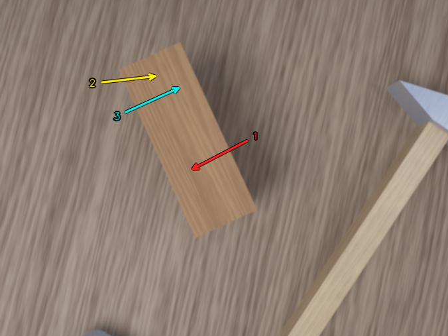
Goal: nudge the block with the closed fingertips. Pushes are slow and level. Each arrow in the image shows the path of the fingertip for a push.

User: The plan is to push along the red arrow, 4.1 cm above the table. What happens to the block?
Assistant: It slides, and turns clockwise by about 35° (seen from above).
